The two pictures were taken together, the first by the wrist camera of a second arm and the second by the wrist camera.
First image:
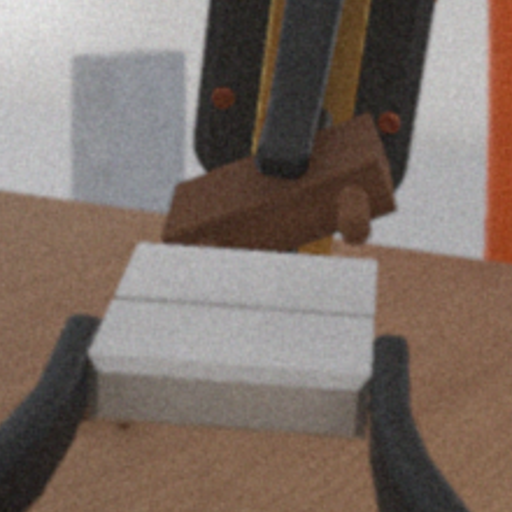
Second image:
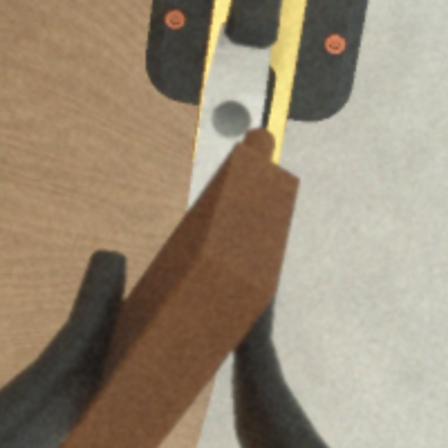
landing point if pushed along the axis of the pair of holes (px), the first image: [272, 284]
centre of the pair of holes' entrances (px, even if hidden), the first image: [256, 280]
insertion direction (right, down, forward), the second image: [0.03, -0.32, 0.95]
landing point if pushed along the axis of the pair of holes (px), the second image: [218, 181]

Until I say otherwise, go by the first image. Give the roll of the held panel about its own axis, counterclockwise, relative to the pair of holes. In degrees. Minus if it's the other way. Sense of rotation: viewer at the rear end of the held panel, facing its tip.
-24
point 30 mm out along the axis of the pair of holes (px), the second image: [200, 296]
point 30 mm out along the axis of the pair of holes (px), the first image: [276, 198]
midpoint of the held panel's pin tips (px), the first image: [277, 260]

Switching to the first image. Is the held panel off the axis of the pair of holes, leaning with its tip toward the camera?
yes

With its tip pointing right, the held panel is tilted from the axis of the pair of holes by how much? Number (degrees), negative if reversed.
3

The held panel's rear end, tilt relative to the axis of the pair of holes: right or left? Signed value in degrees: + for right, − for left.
-3
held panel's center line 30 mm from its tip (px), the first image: [281, 194]
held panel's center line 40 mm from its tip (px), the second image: [159, 373]
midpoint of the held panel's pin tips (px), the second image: [214, 203]
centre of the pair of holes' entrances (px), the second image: [219, 195]

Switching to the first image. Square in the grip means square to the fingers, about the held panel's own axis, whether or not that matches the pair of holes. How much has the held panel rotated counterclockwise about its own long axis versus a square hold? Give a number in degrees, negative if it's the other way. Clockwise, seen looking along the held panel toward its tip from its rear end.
-29
